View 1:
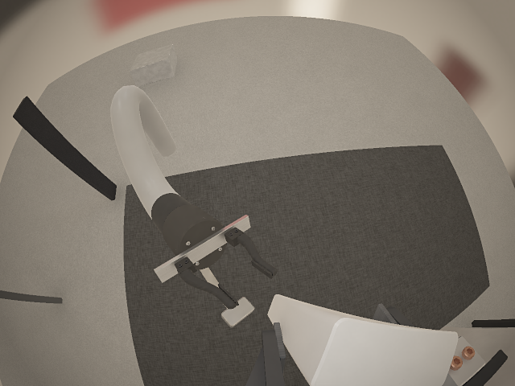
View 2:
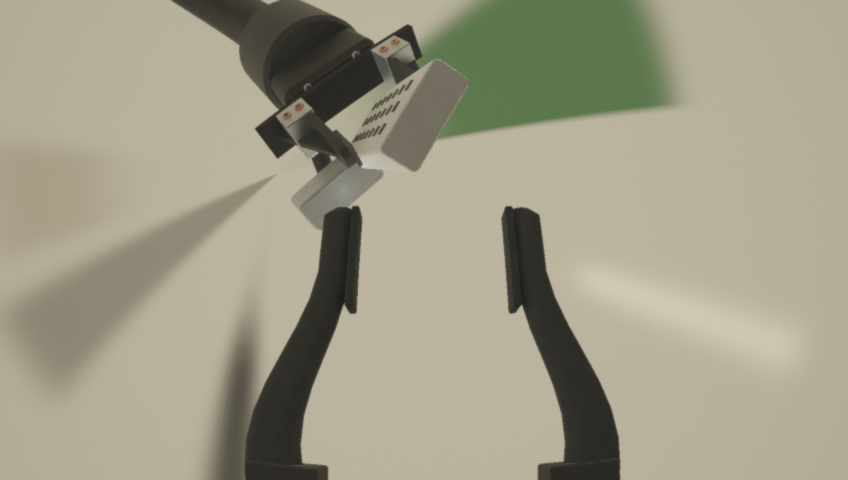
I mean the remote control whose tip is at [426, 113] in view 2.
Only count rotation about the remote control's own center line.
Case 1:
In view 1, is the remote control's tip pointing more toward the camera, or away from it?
away

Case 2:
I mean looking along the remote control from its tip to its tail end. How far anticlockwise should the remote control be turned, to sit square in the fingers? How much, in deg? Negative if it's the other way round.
-23
